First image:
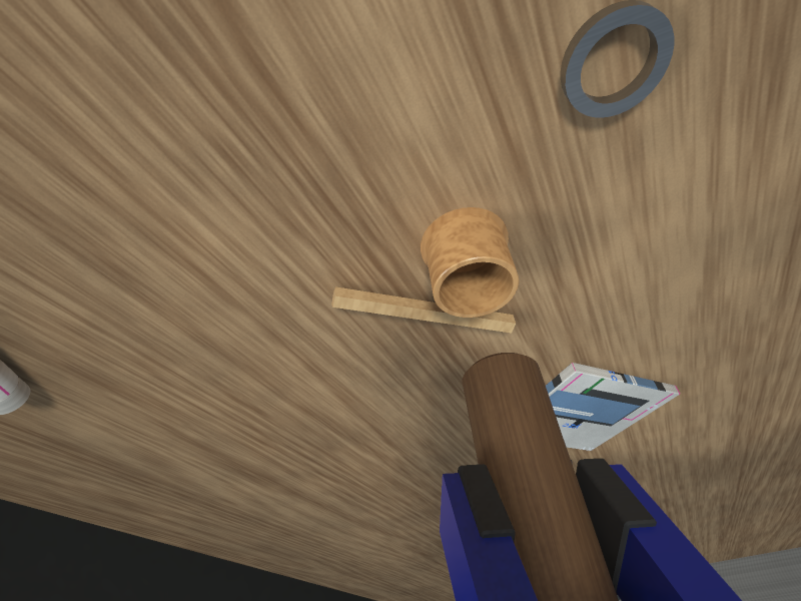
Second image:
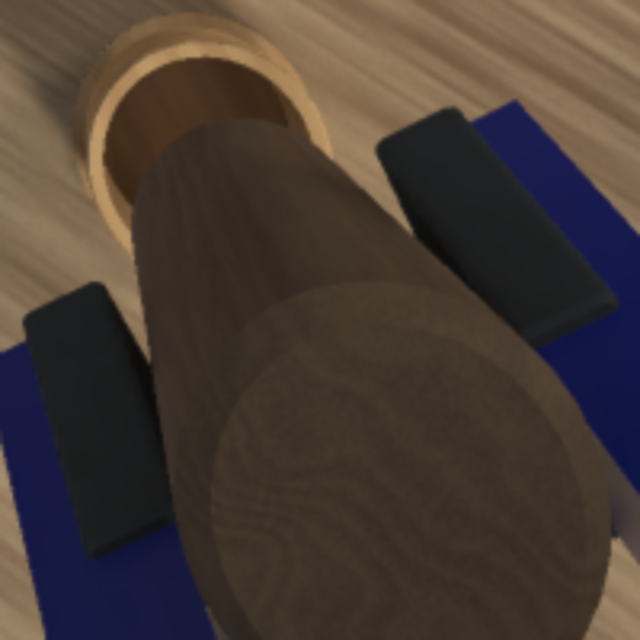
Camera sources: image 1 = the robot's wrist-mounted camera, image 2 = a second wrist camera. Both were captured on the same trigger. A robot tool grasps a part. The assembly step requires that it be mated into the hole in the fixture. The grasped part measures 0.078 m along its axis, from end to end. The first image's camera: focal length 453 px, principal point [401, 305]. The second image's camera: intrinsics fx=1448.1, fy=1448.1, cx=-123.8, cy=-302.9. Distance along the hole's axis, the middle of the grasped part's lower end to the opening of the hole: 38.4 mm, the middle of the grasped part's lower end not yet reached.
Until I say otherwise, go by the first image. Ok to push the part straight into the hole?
Yes. It's lined up and straight, so slide it straight in.
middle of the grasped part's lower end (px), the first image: [499, 371]
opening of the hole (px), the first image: [476, 289]
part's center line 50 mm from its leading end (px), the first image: [543, 538]
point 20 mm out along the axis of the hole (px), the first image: [486, 330]
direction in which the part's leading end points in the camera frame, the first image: [-0.08, -0.74, 0.67]
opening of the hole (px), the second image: [208, 163]
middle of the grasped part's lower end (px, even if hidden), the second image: [244, 231]
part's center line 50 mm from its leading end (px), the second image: [317, 368]
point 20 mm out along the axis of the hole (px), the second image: [222, 190]
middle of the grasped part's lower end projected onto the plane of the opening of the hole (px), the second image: [213, 172]
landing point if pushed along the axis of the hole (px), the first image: [476, 287]
